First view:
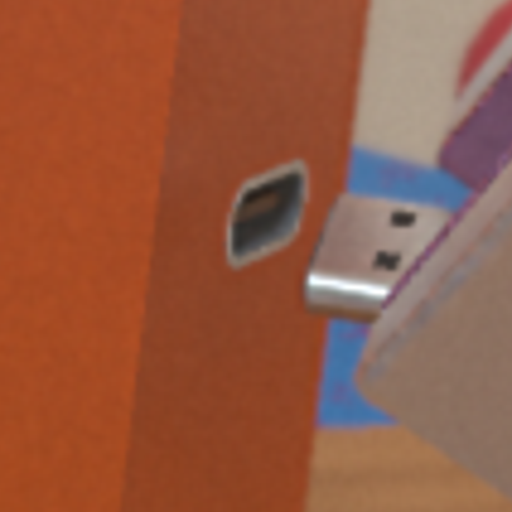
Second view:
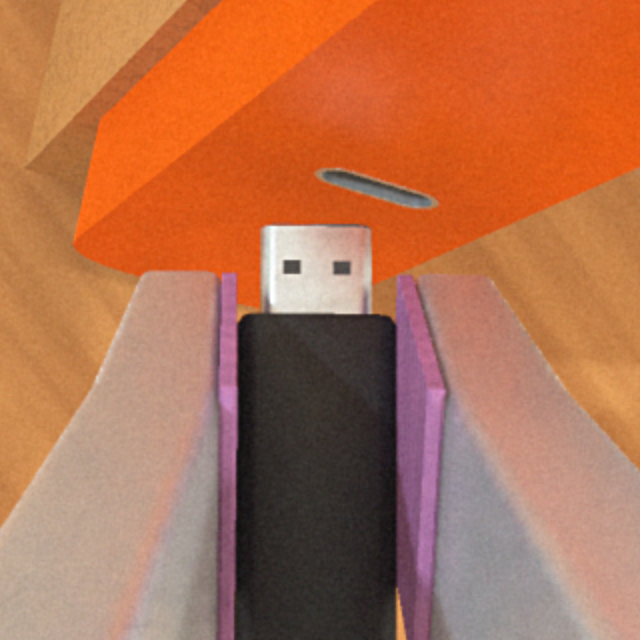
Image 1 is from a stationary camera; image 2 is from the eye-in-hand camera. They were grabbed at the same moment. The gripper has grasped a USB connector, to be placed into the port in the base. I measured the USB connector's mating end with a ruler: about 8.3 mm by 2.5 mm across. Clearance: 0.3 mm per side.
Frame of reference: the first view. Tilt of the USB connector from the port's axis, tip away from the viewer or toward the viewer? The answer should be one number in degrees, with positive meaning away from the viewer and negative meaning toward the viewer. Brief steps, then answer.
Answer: If it were straight, the USB connector would be seen about 71° from end-on
It's seen about 82° from end-on
Its tail end leans 82 - 71 = 11° away from the viewer, so its tip points toward the viewer
Final answer: -11
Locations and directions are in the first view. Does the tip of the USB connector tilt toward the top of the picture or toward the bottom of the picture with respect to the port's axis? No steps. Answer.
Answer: Down
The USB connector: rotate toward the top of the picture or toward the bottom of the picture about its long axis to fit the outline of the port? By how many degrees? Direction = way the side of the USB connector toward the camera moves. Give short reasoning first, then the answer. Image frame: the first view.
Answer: Across its tip, its midline runs from (317, 275) to (321, 228)
Matched to the port, that would run from (316, 279) to (322, 224)
So it's rolled about 19° toward the bottom of the picture
Final answer: Up, 19°
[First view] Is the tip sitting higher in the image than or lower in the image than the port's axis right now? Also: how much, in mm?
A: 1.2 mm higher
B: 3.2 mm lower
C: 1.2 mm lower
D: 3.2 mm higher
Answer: C
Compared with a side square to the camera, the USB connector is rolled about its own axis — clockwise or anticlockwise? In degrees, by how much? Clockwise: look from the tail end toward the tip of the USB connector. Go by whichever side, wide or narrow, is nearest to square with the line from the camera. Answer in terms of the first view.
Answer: Anticlockwise, 32°
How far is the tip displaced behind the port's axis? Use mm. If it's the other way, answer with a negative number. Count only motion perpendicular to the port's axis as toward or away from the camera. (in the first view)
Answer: -3.9
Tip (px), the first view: (319, 252)
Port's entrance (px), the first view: (266, 213)
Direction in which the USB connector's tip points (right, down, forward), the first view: [-0.97, -0.14, 0.21]
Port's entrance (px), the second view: (377, 188)
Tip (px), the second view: (316, 227)
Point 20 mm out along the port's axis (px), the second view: (330, 446)
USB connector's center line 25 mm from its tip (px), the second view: (314, 565)
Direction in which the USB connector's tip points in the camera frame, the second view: [0.01, -0.99, 0.14]
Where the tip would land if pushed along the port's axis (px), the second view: (326, 174)
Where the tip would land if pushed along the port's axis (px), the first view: (233, 233)
